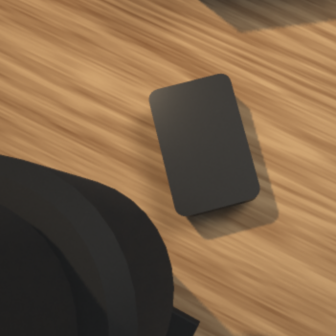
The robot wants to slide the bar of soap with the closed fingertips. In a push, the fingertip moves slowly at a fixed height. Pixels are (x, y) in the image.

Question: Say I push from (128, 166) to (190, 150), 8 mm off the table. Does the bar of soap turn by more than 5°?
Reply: No
